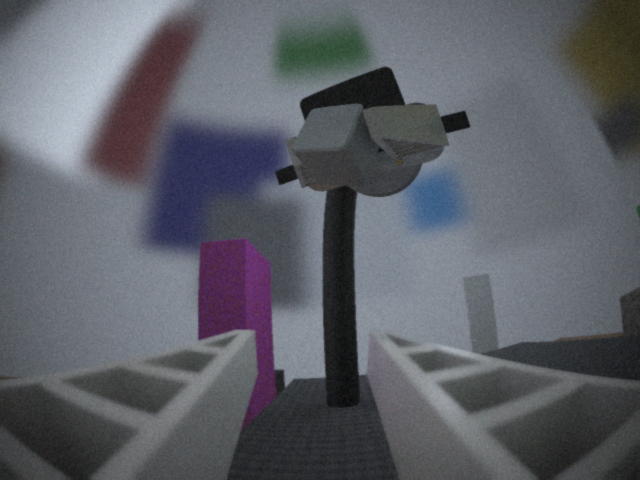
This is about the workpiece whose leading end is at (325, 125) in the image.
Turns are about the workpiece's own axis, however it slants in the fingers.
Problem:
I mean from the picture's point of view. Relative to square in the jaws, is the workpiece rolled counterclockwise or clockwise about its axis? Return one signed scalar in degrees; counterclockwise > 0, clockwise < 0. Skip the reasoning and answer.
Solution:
-22
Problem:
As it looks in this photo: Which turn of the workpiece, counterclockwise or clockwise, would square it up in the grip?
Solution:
Counterclockwise
